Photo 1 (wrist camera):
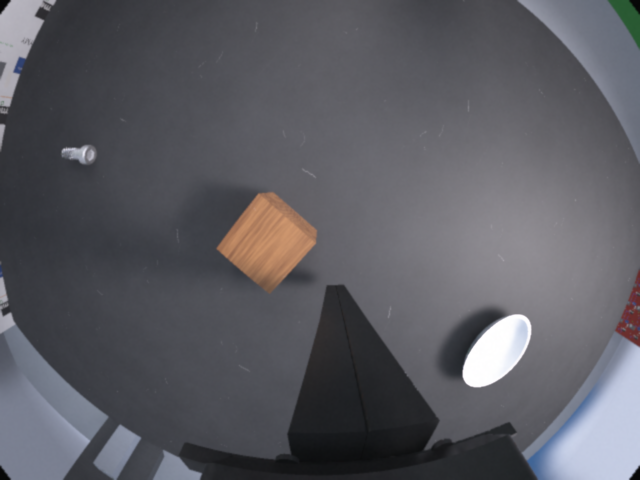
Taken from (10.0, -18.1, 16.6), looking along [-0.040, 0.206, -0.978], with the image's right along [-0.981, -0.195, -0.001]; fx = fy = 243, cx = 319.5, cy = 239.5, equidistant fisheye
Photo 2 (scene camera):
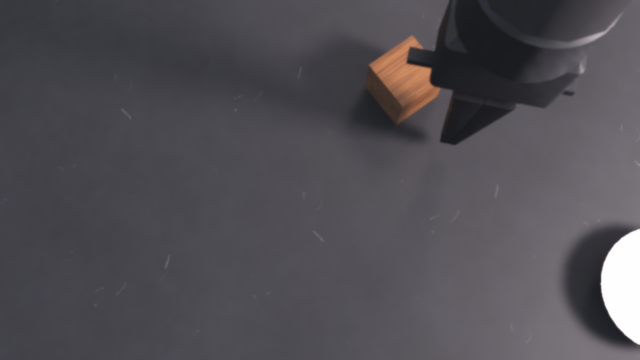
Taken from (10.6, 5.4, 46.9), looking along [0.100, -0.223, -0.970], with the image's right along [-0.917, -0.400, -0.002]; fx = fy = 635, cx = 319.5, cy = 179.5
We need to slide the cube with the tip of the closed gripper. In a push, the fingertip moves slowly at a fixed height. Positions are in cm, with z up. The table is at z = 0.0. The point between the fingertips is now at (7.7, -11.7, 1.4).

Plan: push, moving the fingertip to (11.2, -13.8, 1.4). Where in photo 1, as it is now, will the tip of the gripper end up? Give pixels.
(289, 251)

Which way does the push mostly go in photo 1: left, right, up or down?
left

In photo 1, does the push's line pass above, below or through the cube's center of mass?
Through it

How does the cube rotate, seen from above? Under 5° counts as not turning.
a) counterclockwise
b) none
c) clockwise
b
